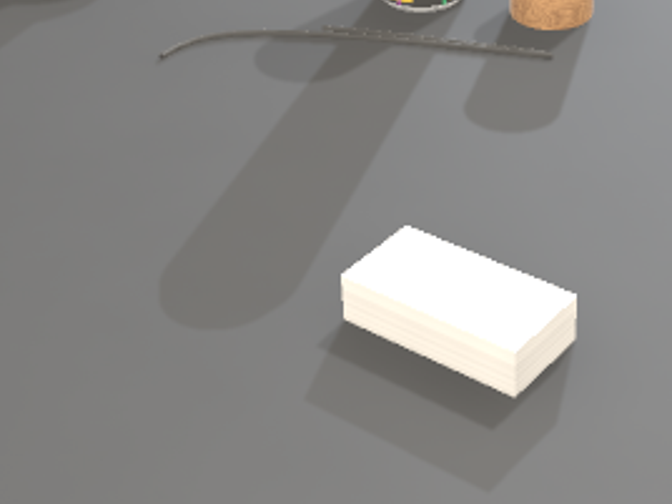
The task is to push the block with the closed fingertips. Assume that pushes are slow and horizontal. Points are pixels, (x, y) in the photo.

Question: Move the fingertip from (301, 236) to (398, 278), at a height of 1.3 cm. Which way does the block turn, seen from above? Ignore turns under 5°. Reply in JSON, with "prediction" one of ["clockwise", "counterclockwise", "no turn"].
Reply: {"prediction": "no turn"}
